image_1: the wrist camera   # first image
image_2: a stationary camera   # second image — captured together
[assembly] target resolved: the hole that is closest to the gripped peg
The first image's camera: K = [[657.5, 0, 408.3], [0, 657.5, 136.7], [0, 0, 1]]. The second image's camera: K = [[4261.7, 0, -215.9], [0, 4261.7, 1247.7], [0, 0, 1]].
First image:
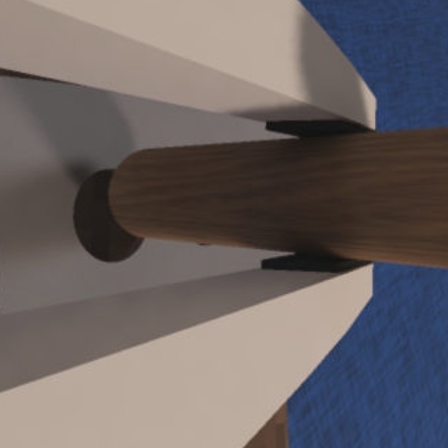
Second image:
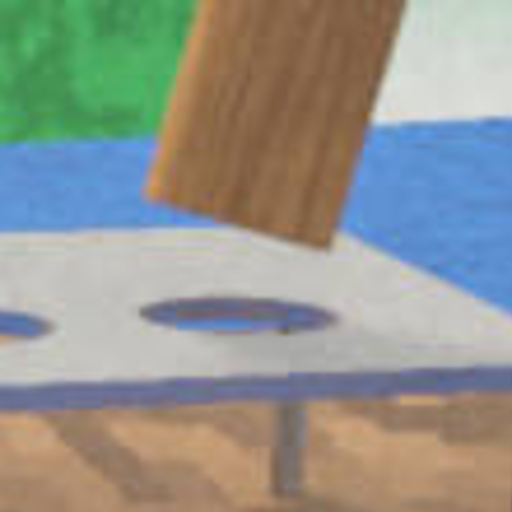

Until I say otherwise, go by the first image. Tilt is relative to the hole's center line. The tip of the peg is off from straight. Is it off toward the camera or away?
away
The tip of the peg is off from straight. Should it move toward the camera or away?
toward
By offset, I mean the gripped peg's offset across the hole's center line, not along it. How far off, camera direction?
2.9 mm too far from the camera.
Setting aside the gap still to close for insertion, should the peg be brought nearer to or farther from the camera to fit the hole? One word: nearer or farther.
nearer
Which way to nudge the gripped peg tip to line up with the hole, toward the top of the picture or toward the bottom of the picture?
down
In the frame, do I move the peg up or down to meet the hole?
down
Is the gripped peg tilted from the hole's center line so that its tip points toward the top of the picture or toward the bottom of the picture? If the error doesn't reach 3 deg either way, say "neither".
up
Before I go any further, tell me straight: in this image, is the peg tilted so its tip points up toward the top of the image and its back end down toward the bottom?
Yes
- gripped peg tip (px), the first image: (152, 192)
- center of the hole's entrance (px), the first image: (113, 215)
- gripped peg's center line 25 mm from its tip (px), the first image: (203, 193)
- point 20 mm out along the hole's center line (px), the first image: (168, 208)
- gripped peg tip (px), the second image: (236, 225)
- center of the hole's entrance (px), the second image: (239, 315)
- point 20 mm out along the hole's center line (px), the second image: (247, 155)
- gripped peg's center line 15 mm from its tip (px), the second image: (272, 106)
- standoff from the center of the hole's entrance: 1.22 cm
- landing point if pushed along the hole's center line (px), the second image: (231, 323)
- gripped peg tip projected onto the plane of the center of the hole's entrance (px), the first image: (120, 197)
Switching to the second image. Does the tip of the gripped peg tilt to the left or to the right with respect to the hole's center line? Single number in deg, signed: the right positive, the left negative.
-14
